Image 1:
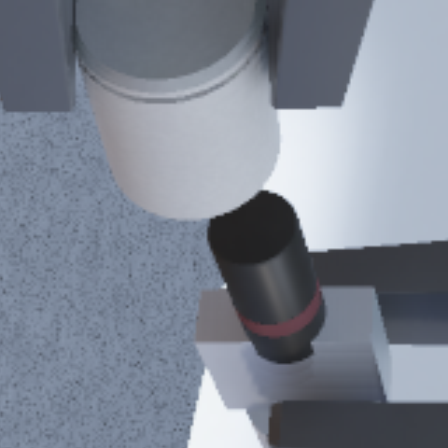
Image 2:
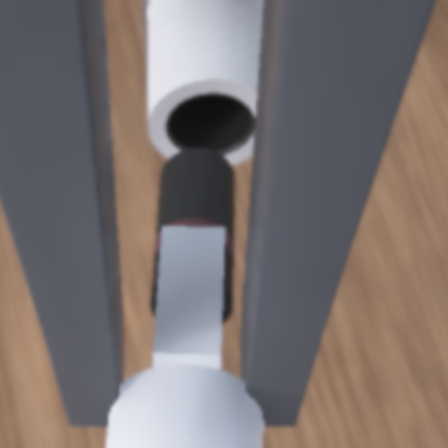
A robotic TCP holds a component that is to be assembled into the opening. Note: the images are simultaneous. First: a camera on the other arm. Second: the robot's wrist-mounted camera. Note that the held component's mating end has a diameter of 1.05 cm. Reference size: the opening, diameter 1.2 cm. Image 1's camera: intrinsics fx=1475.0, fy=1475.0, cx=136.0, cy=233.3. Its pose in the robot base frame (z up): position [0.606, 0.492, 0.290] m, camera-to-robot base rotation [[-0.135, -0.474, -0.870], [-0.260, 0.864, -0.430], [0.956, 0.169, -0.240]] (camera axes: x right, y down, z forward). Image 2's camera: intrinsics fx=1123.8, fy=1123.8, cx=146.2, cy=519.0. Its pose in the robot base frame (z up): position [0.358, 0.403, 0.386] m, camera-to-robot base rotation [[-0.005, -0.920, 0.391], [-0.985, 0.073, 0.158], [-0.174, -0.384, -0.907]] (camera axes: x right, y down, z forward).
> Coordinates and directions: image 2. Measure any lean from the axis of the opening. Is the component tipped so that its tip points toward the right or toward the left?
Its tip points toward the right.
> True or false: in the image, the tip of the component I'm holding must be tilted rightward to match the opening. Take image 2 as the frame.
False
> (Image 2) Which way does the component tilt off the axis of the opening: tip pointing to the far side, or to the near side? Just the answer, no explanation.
Far side
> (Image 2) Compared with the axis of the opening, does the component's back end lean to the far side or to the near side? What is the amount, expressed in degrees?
Near side, 7 degrees
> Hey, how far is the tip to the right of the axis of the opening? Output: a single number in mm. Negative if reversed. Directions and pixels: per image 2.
-2
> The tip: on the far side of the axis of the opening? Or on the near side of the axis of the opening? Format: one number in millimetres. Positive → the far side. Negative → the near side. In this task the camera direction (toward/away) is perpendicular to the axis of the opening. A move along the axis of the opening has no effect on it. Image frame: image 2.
-5
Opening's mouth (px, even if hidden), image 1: (193, 143)
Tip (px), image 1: (251, 226)
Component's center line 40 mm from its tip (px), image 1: (309, 385)
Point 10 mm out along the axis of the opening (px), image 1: (203, 191)
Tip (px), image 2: (198, 176)
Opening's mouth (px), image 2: (210, 126)
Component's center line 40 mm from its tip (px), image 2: (186, 413)
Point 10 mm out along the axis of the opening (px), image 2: (212, 180)
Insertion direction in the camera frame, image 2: [0.00, -0.92, 0.40]
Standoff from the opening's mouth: 14 mm
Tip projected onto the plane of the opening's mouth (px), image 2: (195, 100)
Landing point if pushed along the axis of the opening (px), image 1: (241, 163)
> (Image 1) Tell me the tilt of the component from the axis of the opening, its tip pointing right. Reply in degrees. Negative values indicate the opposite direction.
-6
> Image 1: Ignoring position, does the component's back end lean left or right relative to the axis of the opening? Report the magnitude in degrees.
Right, 6 degrees
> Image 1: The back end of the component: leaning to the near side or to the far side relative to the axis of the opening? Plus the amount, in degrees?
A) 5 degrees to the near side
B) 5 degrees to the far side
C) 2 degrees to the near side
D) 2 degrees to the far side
A
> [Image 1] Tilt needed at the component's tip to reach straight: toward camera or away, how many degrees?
Toward, 5°
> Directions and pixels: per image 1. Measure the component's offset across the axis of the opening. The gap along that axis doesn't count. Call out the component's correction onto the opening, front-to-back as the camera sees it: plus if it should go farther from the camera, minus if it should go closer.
+3 mm
